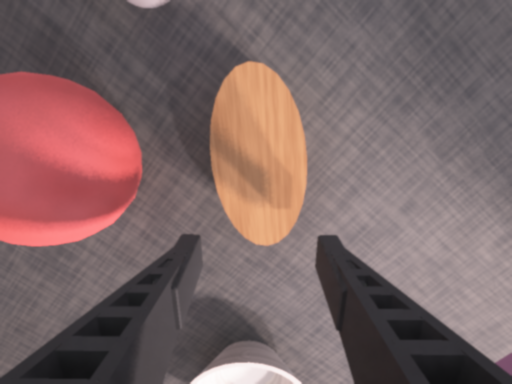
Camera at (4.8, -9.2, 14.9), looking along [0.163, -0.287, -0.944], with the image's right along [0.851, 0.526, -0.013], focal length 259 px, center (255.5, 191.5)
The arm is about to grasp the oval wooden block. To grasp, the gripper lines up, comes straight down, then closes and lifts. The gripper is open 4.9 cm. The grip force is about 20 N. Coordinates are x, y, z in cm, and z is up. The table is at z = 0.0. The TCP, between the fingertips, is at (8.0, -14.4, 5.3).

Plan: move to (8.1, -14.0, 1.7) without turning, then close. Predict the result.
It's held firmly, and lifts cleanly.

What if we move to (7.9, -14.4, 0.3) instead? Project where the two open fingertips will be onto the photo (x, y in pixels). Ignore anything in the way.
(217, 205) and (297, 205)

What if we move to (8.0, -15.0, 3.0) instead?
(205, 235) and (300, 236)
